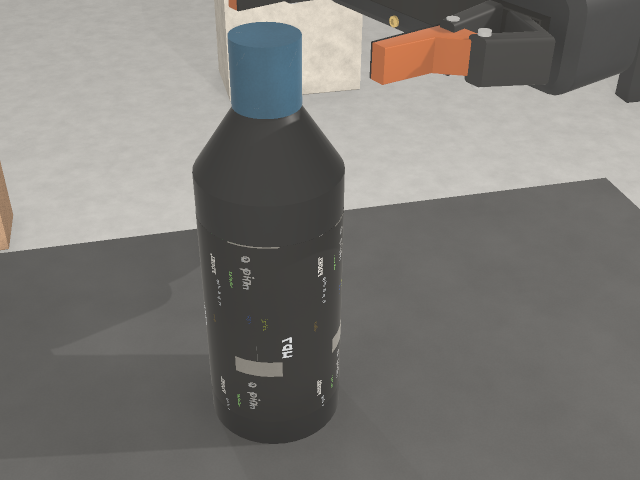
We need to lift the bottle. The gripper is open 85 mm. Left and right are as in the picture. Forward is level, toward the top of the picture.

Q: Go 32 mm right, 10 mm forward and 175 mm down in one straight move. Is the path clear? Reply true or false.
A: false
